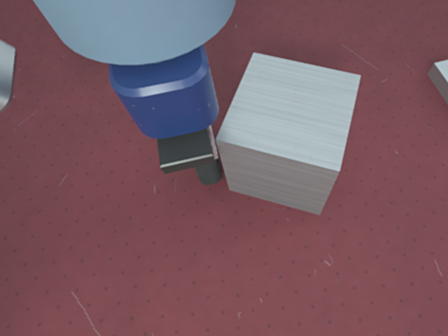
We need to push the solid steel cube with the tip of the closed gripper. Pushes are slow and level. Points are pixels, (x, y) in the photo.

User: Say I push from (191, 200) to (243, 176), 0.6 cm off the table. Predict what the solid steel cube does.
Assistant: It slides along with almost no turn.
